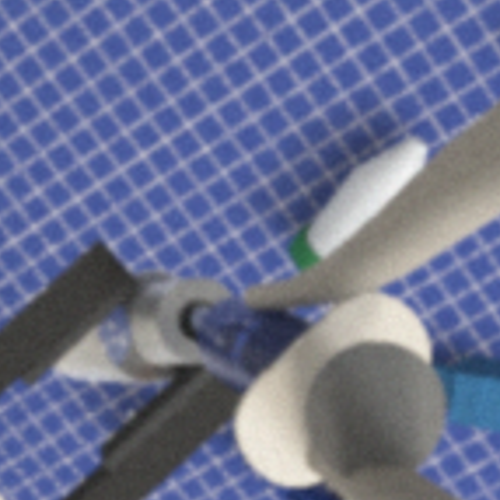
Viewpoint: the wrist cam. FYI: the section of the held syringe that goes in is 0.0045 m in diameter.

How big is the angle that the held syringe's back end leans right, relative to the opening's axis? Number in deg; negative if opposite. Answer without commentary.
-0.6

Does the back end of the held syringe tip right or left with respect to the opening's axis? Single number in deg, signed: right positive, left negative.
-0.6

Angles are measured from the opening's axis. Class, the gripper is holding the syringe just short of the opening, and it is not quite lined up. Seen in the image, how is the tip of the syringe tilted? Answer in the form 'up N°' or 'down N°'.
up 8.5°

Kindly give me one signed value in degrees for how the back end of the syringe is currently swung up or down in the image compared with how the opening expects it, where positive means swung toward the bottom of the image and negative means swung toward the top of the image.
+8.5°

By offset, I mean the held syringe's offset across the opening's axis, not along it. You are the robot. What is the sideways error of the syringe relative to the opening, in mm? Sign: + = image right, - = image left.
-1.3 mm

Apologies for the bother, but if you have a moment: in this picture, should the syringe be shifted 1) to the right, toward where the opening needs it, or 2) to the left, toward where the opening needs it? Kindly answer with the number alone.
1

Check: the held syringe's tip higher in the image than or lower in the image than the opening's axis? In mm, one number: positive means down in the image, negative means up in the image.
0.0
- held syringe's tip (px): [202, 318]
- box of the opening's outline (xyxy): [177, 298, 221, 342]
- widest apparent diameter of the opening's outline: 45 px
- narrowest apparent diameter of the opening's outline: 43 px
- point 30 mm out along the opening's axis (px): [248, 314]
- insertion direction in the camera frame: [-0.27, 0.01, 0.96]

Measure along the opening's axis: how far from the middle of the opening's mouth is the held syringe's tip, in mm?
Hard to tell when looking along the axis: roughly 1 to 28 mm. A side view would help.
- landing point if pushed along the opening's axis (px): [191, 320]
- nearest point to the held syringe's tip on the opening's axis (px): [210, 319]
